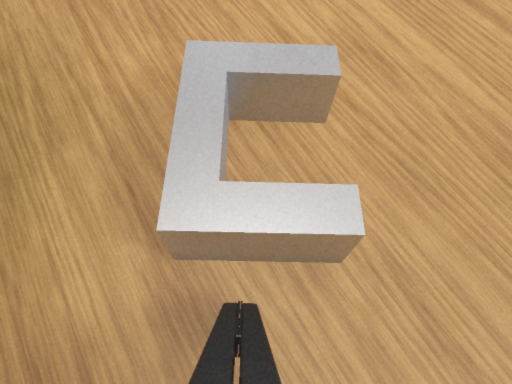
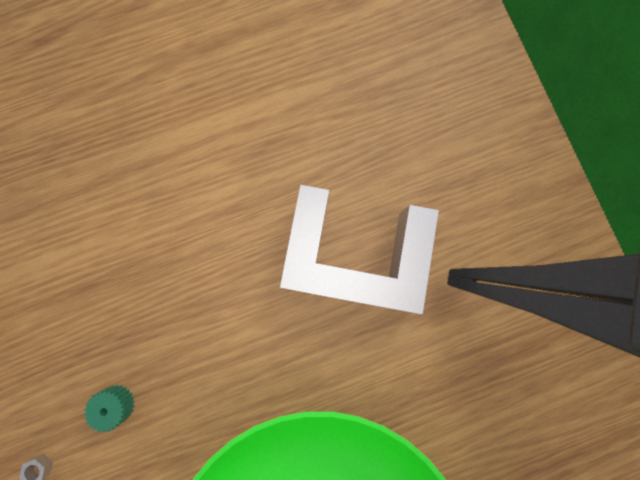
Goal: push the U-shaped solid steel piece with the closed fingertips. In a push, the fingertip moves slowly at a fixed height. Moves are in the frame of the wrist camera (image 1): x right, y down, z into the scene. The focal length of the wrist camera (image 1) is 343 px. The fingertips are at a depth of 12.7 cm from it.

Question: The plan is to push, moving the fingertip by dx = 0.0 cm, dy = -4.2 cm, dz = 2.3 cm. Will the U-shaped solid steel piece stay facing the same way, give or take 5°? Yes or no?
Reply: Yes

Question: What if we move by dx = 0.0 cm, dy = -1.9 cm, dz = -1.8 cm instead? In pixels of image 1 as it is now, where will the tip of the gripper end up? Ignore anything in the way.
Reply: [237, 269]

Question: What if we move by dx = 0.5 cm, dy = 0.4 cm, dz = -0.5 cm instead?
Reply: [253, 326]

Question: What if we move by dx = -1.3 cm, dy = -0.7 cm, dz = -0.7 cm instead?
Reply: [201, 298]

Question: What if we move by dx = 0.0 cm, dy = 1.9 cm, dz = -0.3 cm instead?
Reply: [239, 365]

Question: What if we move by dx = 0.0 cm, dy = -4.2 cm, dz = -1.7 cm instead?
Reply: [237, 198]

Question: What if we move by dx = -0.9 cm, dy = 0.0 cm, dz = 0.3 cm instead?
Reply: [215, 308]
